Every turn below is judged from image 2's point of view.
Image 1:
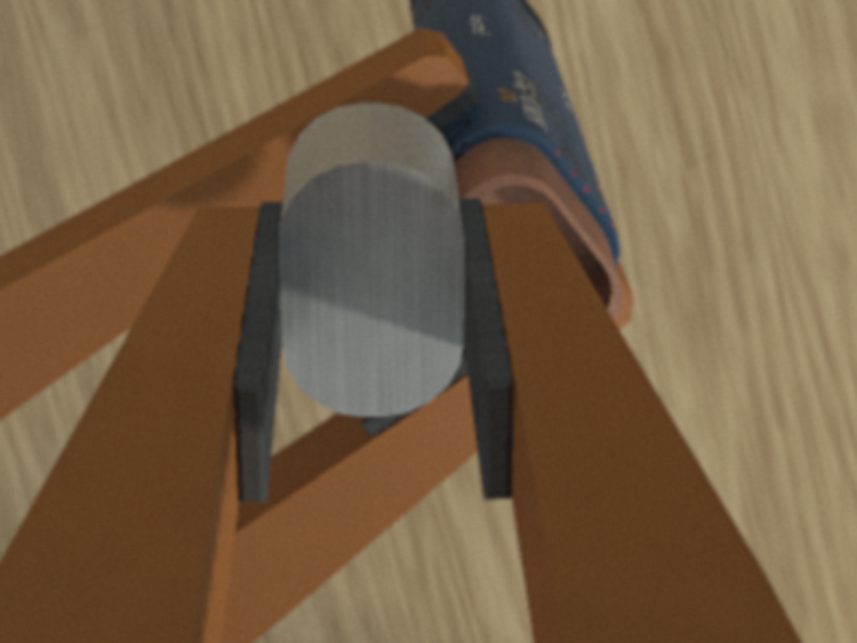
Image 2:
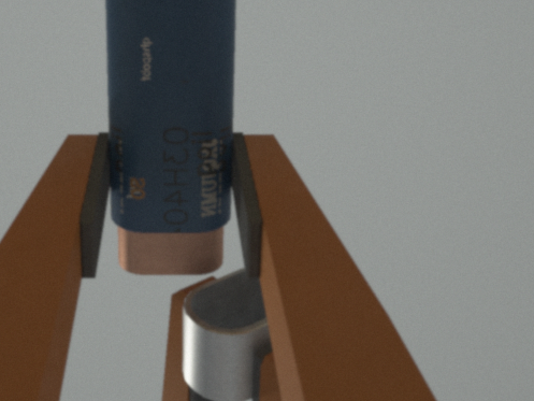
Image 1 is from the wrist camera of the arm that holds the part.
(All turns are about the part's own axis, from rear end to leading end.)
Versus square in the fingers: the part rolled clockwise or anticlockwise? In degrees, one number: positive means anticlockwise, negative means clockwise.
0.0
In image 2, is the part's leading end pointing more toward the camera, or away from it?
toward
